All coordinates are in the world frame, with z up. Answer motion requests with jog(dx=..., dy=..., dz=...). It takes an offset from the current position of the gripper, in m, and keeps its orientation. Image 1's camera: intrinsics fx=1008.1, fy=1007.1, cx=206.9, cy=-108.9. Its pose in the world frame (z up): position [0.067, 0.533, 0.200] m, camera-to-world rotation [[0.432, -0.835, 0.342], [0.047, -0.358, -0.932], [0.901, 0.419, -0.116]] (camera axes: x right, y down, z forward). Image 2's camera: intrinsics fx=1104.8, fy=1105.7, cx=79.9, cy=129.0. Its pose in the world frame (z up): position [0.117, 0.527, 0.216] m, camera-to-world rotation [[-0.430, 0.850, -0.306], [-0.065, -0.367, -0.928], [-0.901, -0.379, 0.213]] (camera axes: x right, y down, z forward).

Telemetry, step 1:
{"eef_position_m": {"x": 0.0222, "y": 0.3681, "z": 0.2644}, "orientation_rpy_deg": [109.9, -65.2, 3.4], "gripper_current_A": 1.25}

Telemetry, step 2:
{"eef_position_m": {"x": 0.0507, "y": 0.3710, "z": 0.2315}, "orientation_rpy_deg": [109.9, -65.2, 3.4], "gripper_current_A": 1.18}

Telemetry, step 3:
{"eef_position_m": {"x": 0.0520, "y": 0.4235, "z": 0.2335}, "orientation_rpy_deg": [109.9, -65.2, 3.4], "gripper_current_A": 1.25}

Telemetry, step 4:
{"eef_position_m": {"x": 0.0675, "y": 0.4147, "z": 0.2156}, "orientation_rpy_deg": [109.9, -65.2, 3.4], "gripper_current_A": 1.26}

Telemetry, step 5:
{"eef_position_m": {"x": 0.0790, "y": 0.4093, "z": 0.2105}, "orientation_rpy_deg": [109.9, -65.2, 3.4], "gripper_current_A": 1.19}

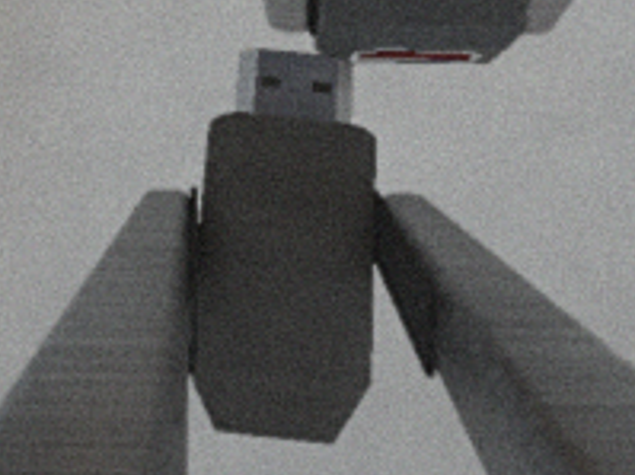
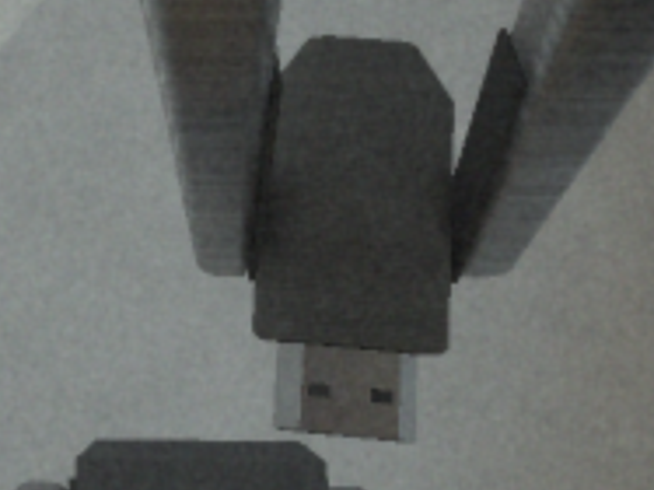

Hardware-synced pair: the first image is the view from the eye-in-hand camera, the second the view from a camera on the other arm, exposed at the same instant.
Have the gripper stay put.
jog(dx=0.0000, dy=0.0000, dz=0.0000)
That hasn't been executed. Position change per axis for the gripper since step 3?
{"x": 0.0270, "y": -0.0142, "z": -0.0230}
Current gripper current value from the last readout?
1.19 A
